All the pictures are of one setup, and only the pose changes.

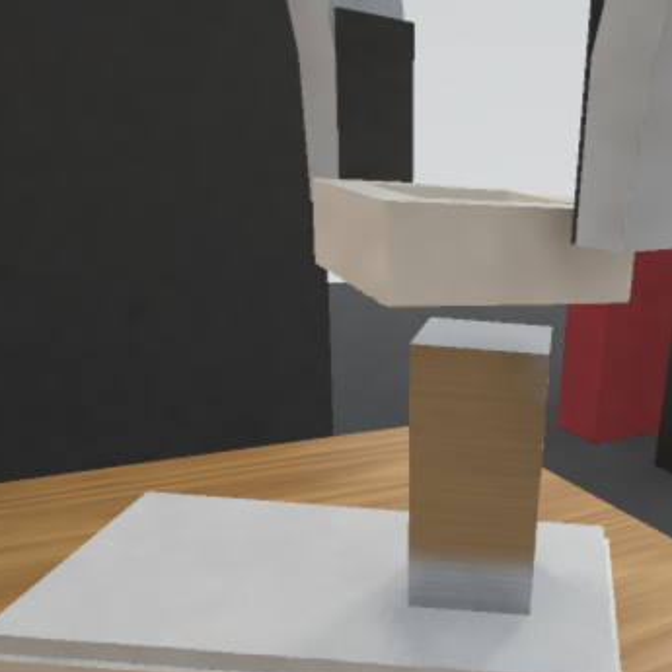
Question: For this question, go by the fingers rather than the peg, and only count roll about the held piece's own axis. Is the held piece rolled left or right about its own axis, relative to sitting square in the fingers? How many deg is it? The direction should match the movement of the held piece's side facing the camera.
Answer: Left, 23°
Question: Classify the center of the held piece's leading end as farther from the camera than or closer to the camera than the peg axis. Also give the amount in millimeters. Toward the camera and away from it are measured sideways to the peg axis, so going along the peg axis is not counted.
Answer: Farther, 1.0 mm
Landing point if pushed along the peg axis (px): [463, 332]

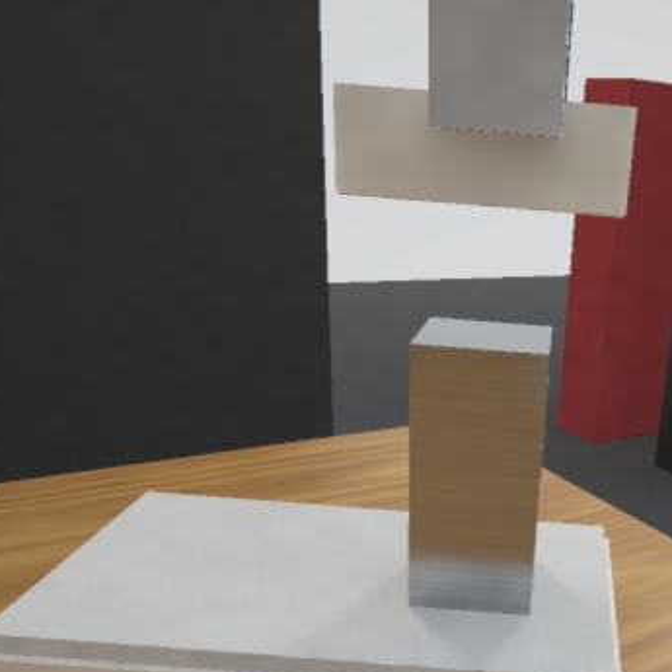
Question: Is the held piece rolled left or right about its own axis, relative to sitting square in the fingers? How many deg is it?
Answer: 0°
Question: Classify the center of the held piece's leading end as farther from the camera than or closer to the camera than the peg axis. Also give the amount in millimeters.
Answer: 0.0 mm
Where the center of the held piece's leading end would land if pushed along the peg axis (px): [485, 334]

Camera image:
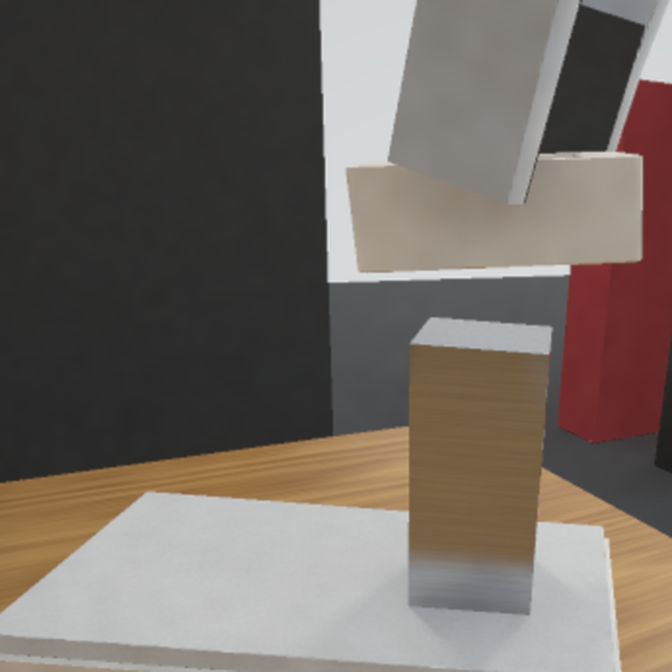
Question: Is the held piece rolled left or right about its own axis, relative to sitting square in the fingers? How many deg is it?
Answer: Right, 16°
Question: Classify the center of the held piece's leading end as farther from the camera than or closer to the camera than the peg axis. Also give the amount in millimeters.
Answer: Closer, 0.9 mm
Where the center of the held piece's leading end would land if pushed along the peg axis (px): [496, 336]

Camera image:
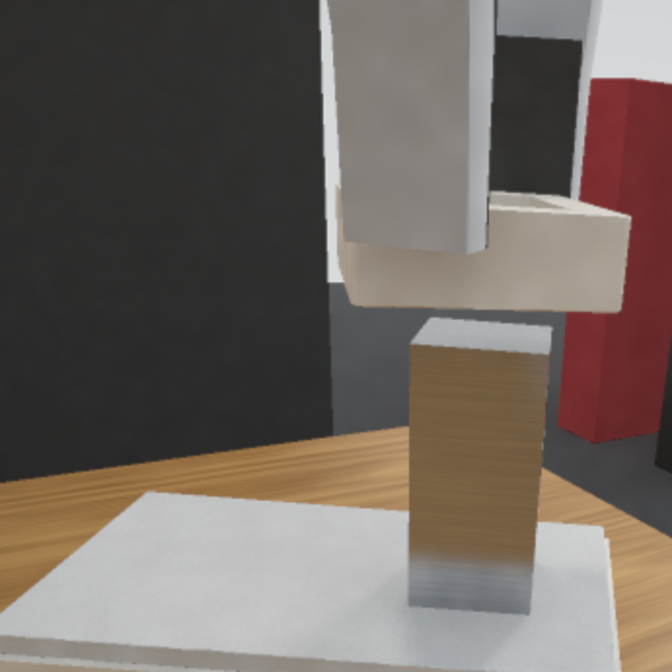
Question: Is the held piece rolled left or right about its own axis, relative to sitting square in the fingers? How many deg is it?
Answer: Right, 28°
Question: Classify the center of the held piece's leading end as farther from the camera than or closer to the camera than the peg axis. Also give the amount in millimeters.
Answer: Farther, 0.5 mm
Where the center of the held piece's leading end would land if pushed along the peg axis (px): [467, 332]

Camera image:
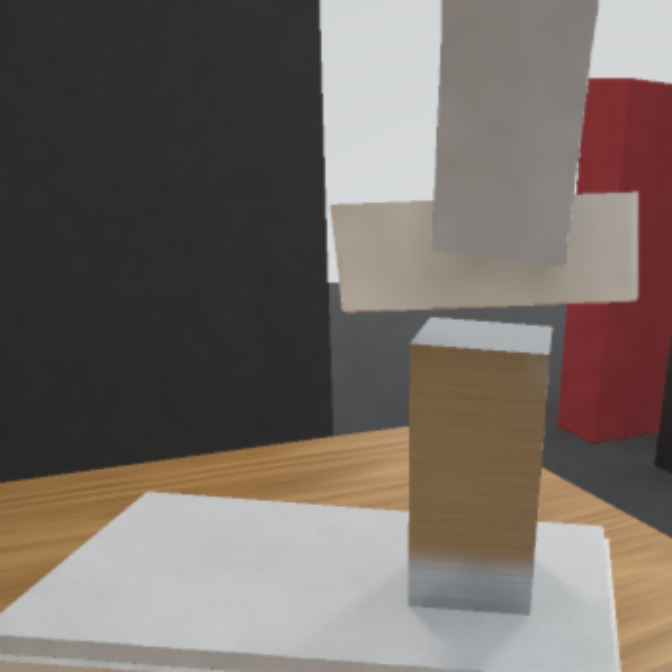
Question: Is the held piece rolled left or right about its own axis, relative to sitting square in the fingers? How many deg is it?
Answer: 0°
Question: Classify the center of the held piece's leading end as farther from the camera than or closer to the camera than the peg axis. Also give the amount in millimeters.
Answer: Closer, 8.4 mm
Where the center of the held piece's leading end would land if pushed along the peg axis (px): [494, 345]

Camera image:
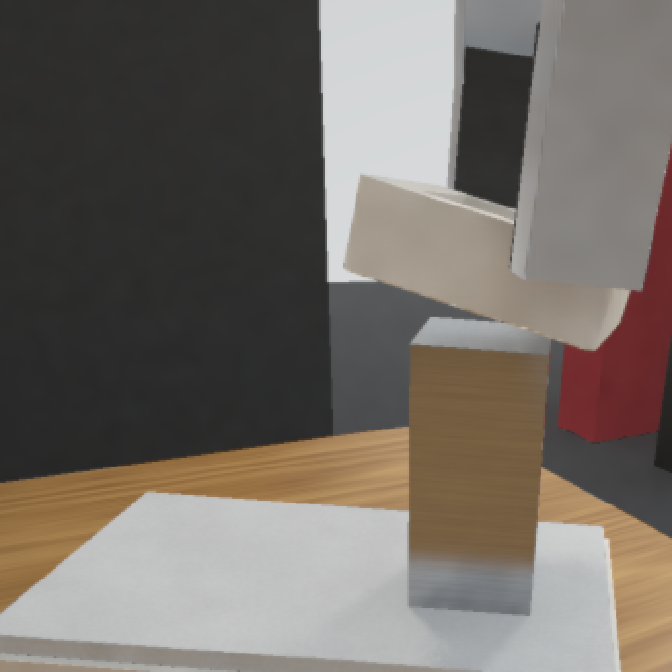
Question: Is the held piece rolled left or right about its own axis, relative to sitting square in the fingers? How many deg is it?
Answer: Left, 26°
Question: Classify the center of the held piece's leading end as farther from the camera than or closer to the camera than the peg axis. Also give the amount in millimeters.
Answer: Farther, 3.3 mm
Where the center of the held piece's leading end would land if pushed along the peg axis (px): [494, 331]

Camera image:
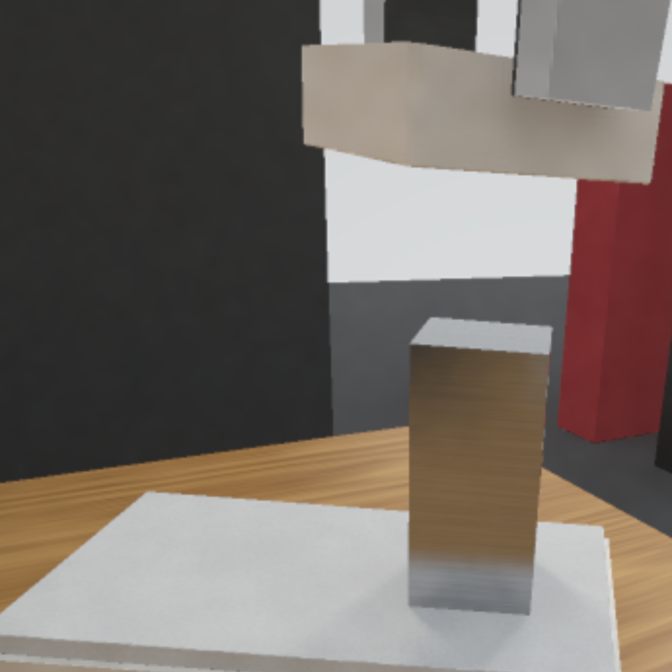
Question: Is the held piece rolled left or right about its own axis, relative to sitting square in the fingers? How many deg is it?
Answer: 0°
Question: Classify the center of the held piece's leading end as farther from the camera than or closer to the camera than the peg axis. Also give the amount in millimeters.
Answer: Closer, 1.5 mm
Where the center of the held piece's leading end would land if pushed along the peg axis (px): [466, 335]

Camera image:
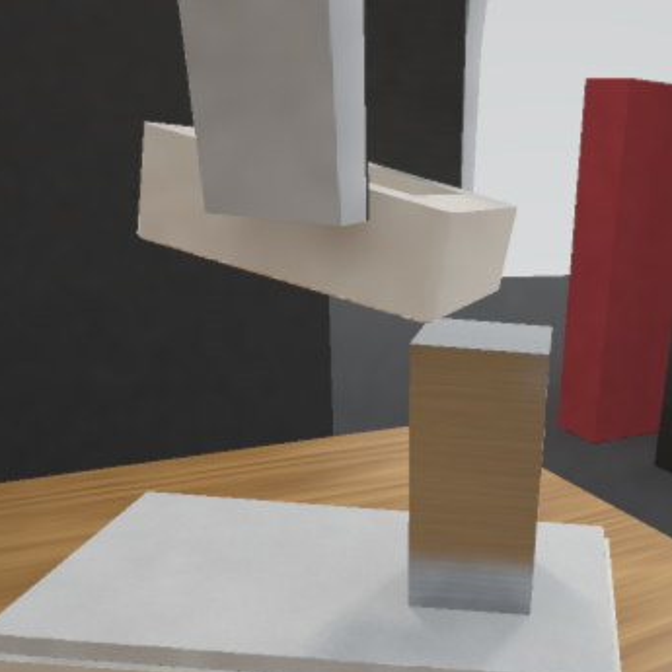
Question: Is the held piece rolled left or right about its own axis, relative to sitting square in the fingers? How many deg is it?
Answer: 0°
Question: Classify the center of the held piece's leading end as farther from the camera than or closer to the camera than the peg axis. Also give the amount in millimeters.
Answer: Closer, 11.2 mm
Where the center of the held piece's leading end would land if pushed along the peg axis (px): [342, 343]
